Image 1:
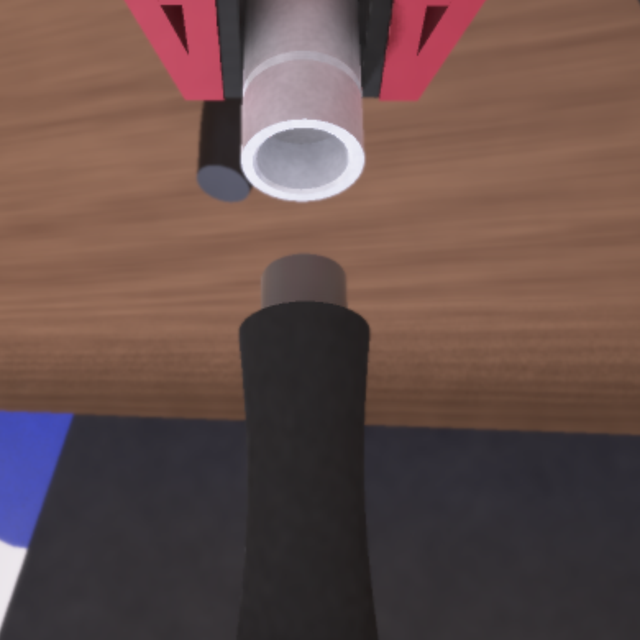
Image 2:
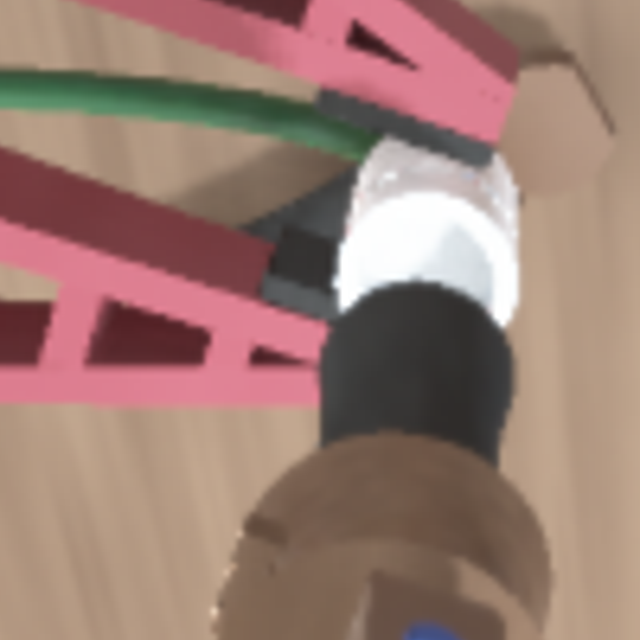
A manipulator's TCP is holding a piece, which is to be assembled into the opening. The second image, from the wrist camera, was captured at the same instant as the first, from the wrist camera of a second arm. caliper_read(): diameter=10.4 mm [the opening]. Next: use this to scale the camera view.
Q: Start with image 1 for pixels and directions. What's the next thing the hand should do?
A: It's lined up and straight, so push it straight in.
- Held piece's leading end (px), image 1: (303, 276)
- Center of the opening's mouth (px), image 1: (302, 162)
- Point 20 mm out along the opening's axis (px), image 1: (304, 322)
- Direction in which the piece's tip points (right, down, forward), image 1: [0.00, -0.94, 0.33]
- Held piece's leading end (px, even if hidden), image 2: (420, 344)
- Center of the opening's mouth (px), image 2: (426, 283)
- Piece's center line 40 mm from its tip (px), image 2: (395, 572)
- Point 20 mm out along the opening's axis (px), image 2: (417, 369)
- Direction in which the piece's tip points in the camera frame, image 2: [0.00, -0.48, 0.88]
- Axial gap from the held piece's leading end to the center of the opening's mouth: 15 mm
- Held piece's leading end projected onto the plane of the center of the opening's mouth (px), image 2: (426, 283)
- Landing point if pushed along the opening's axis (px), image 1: (302, 162)
